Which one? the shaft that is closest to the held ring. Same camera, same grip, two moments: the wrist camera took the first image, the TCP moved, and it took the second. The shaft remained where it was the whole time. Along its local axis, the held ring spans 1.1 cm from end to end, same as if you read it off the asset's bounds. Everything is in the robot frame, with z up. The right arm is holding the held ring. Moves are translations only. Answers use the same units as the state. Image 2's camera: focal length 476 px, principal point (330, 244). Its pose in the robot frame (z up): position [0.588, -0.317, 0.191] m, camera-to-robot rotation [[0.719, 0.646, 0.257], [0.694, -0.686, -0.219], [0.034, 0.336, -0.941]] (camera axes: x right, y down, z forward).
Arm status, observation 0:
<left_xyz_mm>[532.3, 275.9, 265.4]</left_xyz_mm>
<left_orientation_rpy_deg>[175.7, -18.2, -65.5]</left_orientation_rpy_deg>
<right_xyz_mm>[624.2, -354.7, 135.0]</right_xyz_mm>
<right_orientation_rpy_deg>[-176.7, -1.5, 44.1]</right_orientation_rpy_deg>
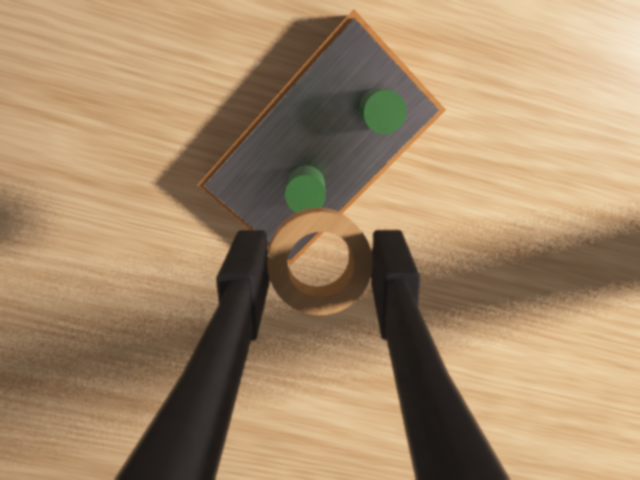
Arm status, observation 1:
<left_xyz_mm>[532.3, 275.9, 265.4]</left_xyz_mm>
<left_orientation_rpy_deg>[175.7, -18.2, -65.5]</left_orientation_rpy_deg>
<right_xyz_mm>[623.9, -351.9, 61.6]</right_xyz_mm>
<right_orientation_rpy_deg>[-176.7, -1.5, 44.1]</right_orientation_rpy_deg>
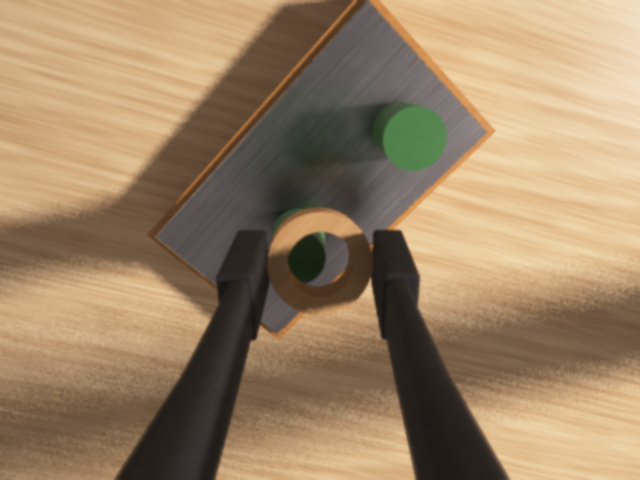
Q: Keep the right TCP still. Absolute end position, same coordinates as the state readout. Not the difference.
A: [623.9, -351.9, 61.6]
